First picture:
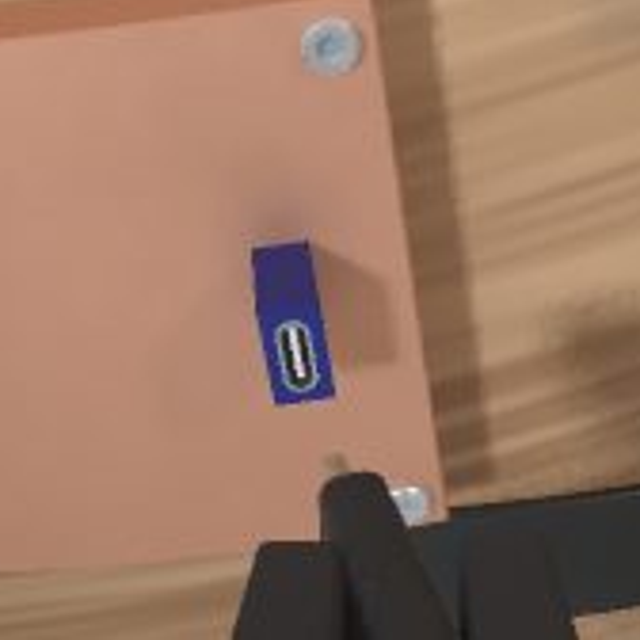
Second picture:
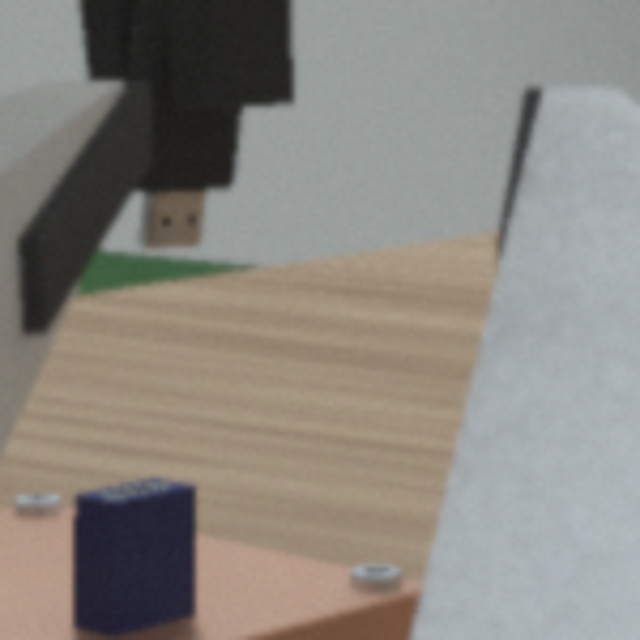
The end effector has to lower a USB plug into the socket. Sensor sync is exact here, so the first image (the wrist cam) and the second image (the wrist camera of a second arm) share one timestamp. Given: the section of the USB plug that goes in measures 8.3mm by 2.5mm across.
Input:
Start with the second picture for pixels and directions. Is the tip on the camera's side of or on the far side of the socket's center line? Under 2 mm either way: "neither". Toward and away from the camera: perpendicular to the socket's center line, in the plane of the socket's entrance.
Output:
neither

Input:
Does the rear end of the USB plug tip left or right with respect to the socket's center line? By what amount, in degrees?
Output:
5.3 degrees right

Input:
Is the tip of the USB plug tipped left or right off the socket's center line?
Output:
Left

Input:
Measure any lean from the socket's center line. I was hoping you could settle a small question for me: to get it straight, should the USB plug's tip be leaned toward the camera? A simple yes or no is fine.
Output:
Yes

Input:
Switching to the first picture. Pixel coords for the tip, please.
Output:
(334, 487)

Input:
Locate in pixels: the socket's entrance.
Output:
(296, 356)

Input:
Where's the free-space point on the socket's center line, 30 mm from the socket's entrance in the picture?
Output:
(319, 527)

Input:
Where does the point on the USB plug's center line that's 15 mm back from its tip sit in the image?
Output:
(377, 590)

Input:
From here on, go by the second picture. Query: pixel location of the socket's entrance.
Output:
(135, 489)

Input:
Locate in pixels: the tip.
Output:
(169, 245)

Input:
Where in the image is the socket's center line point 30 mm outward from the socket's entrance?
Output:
(138, 231)

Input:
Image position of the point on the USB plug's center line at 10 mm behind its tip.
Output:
(178, 161)

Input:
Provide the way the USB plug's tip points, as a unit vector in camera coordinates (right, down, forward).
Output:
[-0.13, 0.98, 0.14]

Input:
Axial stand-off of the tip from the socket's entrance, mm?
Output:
28.3 mm

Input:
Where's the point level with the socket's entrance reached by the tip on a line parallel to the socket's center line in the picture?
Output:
(167, 488)

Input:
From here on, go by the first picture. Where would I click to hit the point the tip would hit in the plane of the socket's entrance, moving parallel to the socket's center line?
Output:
(310, 331)
